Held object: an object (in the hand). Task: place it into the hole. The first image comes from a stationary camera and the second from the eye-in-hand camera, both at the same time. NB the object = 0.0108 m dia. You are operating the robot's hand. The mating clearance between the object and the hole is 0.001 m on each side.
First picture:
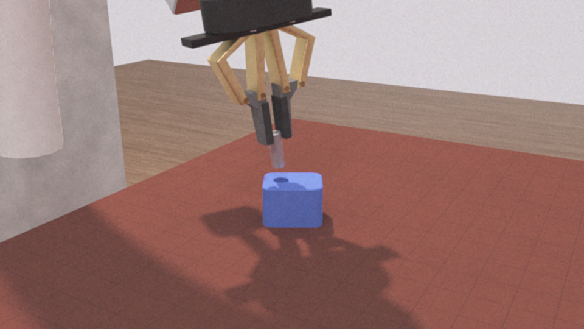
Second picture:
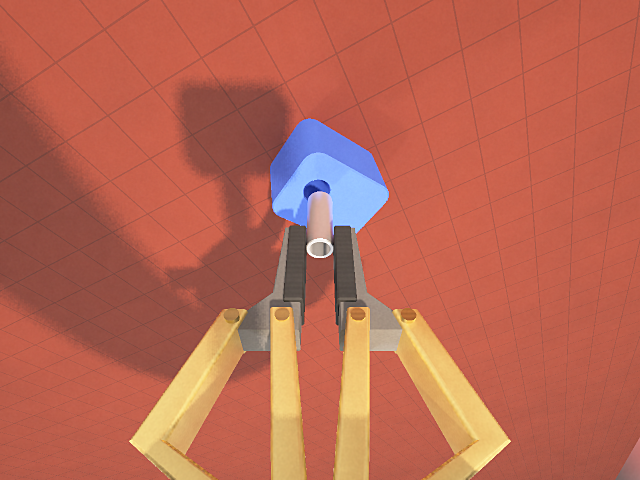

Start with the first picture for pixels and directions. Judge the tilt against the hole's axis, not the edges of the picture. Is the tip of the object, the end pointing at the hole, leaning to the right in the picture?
Yes
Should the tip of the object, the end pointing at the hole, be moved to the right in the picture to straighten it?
No
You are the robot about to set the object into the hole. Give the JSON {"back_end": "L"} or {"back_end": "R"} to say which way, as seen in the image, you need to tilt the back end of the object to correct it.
{"back_end": "R"}
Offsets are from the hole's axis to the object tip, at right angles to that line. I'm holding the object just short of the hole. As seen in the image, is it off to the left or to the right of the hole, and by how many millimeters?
To the left, 2 mm
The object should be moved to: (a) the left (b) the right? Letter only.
b
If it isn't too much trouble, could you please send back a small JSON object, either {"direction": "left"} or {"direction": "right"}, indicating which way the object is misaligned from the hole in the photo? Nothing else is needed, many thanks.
{"direction": "left"}
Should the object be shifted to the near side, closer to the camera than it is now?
Yes
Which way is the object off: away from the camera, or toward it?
away
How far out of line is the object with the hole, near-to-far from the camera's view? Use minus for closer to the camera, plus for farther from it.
+3 mm
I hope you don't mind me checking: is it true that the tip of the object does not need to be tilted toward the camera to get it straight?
No
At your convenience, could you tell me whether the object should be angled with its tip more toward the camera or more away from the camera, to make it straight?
Toward
